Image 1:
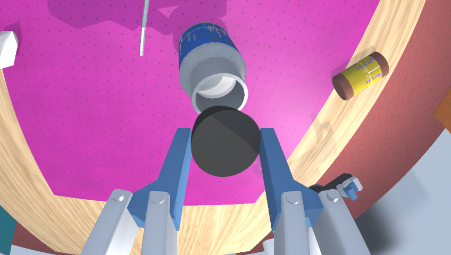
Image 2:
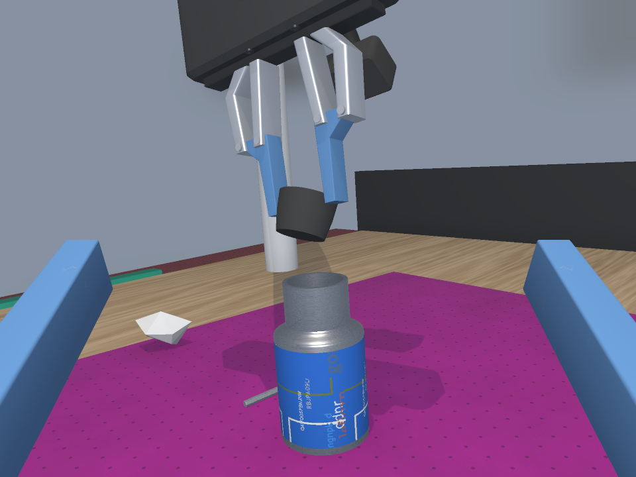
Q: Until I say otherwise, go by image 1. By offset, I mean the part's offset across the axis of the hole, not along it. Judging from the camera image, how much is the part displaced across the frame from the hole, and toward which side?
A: 6 mm toward the left
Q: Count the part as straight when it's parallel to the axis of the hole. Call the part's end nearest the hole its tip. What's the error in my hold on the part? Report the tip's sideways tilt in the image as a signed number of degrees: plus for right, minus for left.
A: -7°
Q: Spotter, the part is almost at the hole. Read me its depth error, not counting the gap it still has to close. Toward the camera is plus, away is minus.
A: -2 mm
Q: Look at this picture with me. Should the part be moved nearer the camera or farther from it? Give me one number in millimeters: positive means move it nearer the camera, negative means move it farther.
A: +2 mm
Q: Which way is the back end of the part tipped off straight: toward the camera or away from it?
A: The back end is tipped toward the camera.
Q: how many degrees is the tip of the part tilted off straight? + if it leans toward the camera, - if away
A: -23°
